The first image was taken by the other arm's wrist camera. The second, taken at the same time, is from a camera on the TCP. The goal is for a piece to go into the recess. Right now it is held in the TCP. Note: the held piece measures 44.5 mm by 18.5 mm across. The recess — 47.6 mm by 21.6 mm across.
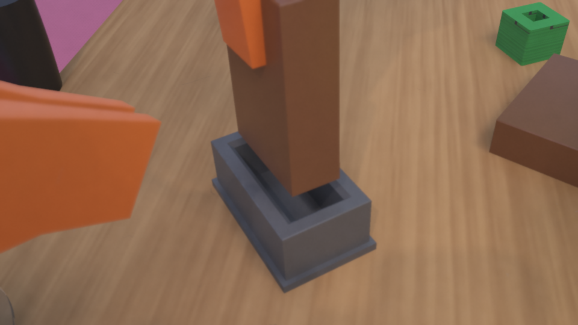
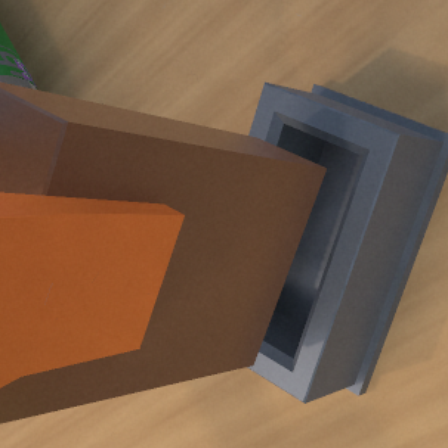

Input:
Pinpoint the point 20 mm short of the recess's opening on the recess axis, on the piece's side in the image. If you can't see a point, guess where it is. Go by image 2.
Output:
(225, 245)
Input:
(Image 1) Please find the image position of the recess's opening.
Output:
(285, 168)
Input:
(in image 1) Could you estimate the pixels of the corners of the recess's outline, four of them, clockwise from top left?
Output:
(233, 144), (281, 126), (343, 195), (290, 218)
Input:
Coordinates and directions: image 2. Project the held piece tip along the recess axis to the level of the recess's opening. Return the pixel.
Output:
(279, 249)
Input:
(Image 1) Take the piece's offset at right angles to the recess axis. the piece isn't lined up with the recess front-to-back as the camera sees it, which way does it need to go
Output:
back, away from the camera
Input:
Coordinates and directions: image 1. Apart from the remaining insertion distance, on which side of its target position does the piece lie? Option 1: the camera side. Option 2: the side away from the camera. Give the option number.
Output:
1
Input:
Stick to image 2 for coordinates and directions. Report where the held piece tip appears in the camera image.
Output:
(256, 251)
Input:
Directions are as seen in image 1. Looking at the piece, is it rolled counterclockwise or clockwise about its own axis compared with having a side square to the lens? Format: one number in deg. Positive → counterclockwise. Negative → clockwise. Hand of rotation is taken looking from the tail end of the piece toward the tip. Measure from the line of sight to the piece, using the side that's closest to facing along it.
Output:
25.2
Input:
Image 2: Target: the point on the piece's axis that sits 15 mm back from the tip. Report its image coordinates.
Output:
(212, 252)
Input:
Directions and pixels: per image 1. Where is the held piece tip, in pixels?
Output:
(285, 154)
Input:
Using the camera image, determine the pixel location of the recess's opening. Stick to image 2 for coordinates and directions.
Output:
(283, 241)
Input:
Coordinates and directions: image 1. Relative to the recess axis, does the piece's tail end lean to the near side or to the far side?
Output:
far side
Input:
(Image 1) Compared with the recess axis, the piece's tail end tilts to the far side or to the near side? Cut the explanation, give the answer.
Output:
far side
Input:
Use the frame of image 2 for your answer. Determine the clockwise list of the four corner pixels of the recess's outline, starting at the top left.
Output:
(278, 122), (358, 155), (288, 360), (217, 317)
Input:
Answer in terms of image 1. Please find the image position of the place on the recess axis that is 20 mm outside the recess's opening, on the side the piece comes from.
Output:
(282, 126)
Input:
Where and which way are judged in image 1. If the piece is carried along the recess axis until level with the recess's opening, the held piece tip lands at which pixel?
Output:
(287, 171)
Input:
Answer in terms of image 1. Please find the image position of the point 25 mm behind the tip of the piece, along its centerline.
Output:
(281, 96)
